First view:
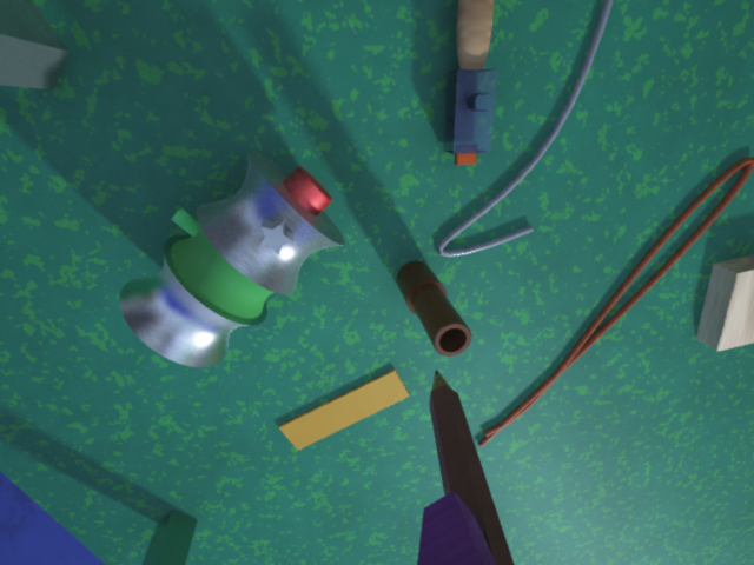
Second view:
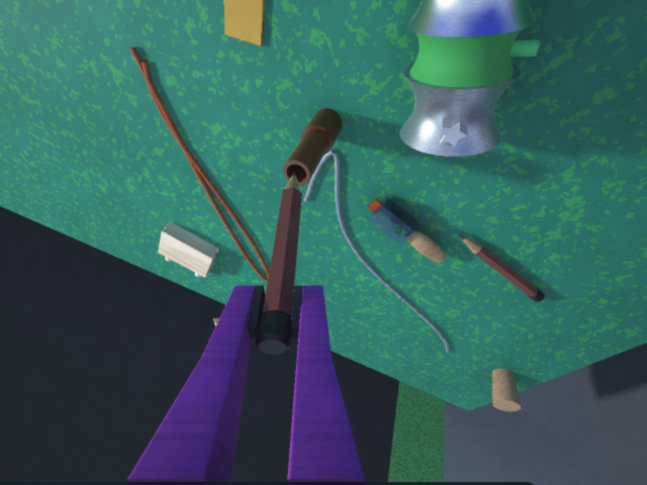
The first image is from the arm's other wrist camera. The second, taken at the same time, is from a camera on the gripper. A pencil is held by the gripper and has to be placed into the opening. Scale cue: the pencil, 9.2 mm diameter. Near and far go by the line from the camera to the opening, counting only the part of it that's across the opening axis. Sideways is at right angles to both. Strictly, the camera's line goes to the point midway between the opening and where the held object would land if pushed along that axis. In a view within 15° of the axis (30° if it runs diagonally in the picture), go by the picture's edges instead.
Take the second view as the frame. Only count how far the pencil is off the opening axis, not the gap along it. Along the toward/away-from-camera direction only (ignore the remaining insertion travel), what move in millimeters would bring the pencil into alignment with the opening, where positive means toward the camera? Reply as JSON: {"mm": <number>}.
{"mm": -11}

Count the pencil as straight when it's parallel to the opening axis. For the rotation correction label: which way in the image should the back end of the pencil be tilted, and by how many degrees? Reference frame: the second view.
Left, 12.4°

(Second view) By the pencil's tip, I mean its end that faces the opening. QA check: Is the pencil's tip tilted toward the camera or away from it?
The tip is tilted 9.8° away from the camera.
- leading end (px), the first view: x=436, y=371
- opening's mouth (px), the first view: x=452, y=340
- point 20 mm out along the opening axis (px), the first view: x=472, y=372
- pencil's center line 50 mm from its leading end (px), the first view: x=462, y=474
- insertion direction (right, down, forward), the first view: [-0.15, -0.40, 0.90]
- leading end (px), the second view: x=294, y=173
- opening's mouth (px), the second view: x=296, y=173
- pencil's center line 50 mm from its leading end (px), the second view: x=285, y=248
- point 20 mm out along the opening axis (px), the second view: x=282, y=196
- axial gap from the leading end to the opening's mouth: 15 mm
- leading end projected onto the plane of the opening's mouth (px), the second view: x=304, y=157
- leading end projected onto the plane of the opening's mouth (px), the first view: x=425, y=347
